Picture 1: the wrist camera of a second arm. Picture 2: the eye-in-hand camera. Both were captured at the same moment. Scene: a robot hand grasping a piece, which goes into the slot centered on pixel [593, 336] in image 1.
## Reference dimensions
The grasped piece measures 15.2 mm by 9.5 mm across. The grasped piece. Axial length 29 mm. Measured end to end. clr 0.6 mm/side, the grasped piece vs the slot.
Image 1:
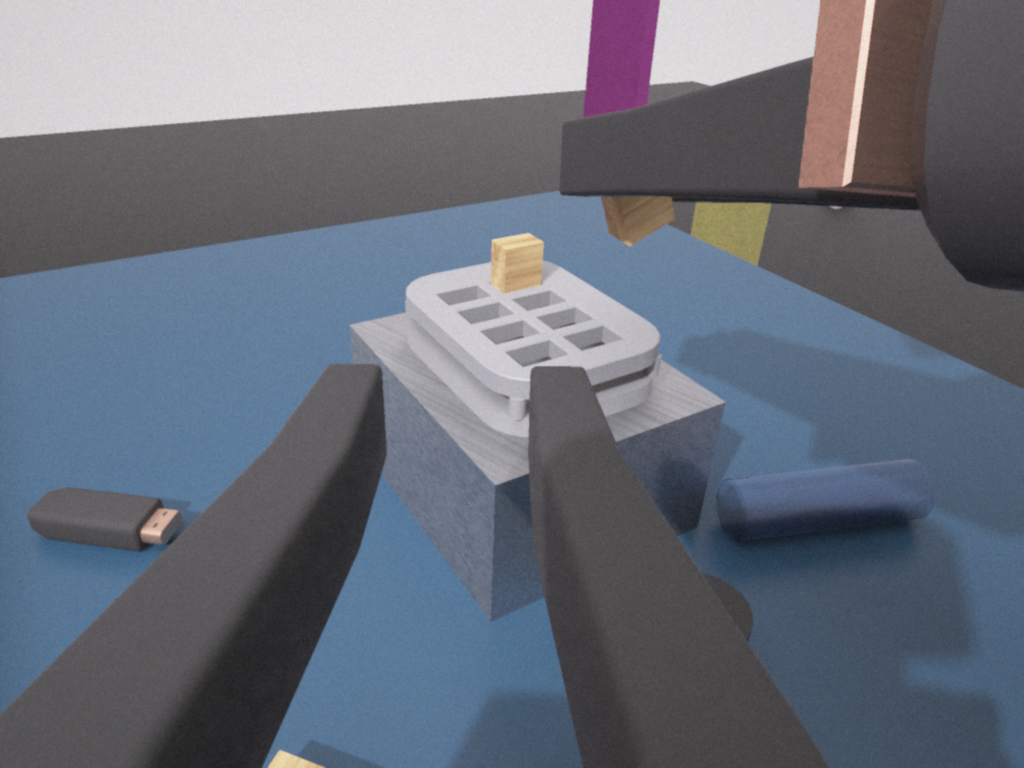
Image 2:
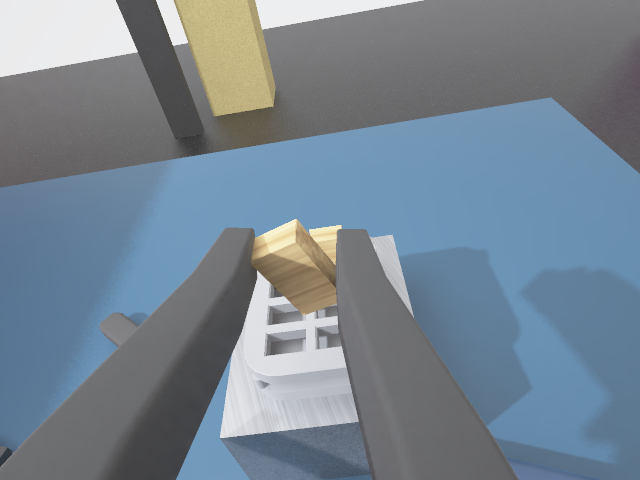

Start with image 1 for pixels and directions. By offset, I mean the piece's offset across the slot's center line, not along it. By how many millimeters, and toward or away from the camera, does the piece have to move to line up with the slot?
10.4 mm away from the camera.
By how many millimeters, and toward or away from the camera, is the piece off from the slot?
10.4 mm toward the camera.
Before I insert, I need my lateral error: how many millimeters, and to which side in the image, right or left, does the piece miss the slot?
10.1 mm, right
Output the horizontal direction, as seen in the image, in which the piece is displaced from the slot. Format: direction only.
right
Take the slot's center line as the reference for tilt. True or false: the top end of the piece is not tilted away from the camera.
True
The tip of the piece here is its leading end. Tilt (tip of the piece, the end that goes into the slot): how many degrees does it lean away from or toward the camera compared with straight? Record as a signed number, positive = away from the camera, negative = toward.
16°
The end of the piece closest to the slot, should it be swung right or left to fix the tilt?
It should be swung left.
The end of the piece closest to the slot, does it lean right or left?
It leans right.
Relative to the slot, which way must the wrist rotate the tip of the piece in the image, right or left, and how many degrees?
Left, 15 degrees
